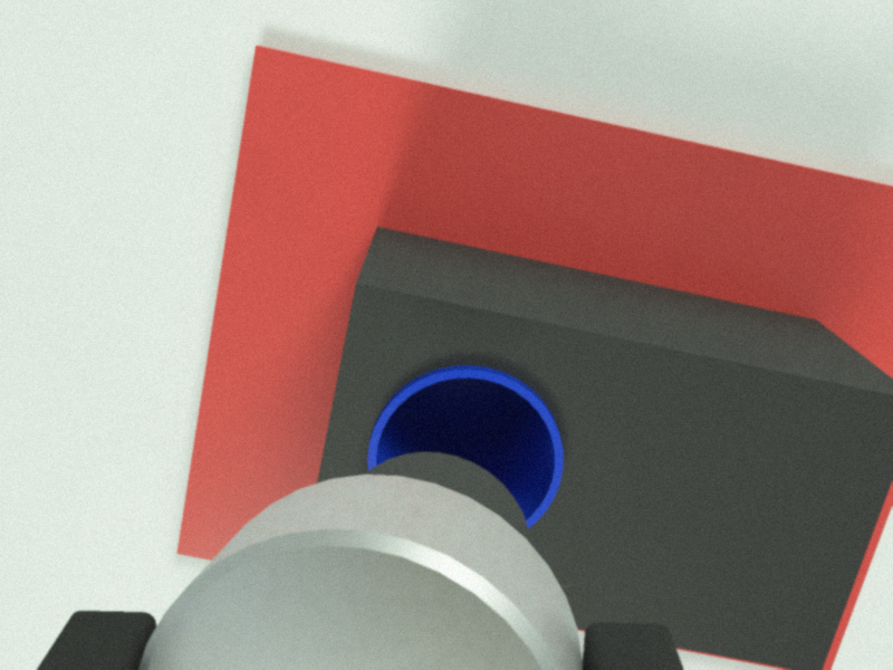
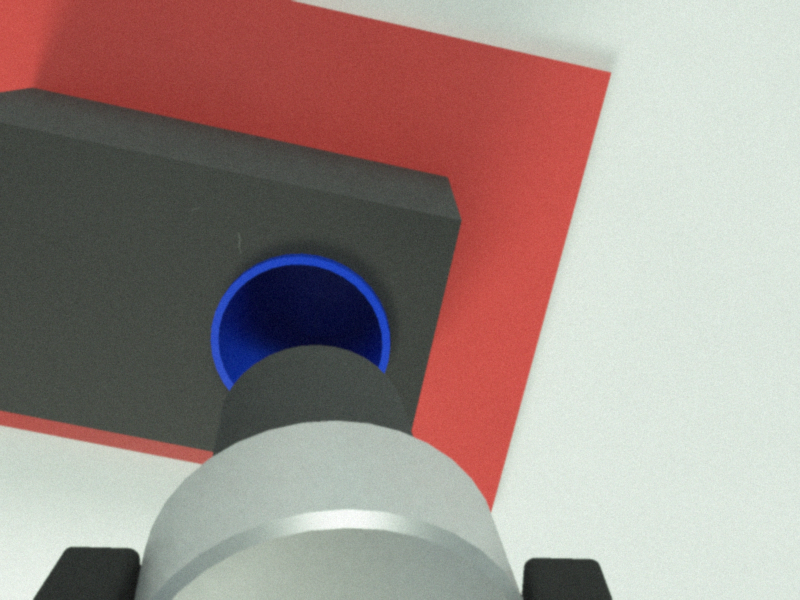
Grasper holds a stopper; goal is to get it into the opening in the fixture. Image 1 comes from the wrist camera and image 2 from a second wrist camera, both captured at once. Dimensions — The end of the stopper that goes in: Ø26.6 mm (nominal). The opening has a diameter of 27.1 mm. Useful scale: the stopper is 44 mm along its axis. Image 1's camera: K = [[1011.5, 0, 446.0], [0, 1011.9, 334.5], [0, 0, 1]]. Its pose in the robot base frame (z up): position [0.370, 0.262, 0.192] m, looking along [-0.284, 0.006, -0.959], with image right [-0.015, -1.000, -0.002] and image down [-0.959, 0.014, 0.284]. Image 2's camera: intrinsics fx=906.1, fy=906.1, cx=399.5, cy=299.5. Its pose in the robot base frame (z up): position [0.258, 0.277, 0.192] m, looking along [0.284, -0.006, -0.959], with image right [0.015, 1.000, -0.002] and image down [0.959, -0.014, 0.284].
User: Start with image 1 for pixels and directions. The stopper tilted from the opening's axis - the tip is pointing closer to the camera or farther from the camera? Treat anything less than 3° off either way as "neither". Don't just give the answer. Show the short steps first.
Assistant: Tip at (430,549)
20 mm back along its center line: (401,621)
If it were straight, that would be at (427,643)
The difference has a component of 20.6 px closer to the camera
At about 8.45 px/mm, that's 20.6 / 8.45 = 2.4 mm
Its back end leans asin(2.4 / 20) = 7° that way, so its tip points farther from the camera
So: Farther
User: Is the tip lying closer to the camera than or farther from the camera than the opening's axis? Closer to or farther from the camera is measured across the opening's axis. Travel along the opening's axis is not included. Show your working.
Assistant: Image 1: tip at (430,549), opening at (465,462)
Image 2: tip at (312,428), opening at (300,343)
Let g be the gap along the axis, d the offset away from image 1's camera, and s the offset to the right in image 1
s ≈ -4.8 mm
In image 1 it looks 10.5 mm out along the axis: 0.4 g + 0.91 d + 0.04 s = 10.5
In image 2 it looks 10.3 mm out along the axis: 0.35 g - 0.89 d + 0.3 s = 10.3
Solving: g = 29.9 mm, d = -1.4 mm
So: Closer
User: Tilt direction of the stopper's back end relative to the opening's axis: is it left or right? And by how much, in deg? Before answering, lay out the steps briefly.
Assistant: Tip at (430,549)
20 mm back along its center line: (401,621)
If it were straight, that would be at (427,643)
The difference has a component of 25.6 px left
At about 9.65 px/mm, that's 25.6 / 9.65 = 2.7 mm
Its back end leans asin(2.7 / 20) = 8° that way, so its tip points right
So: Left, 8°
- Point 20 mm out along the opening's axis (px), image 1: (468,523)
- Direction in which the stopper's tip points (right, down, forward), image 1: [0.13, -0.16, 0.98]
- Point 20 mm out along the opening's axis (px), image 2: (285,389)
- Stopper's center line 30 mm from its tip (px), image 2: (325,579)
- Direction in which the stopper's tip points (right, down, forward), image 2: [-0.13, -0.40, 0.91]
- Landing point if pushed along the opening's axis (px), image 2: (329,352)
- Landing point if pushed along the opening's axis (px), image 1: (434,453)
